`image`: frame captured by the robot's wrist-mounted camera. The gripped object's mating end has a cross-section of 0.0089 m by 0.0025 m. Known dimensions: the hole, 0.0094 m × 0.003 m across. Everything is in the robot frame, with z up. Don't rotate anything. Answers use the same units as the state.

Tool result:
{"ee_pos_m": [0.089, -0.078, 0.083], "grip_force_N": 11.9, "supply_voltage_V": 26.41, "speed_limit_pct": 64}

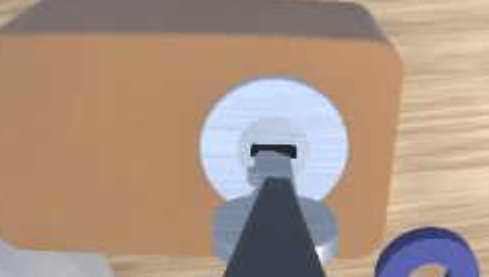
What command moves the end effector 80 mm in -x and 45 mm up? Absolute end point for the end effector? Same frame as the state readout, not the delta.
[0.009, -0.078, 0.128]
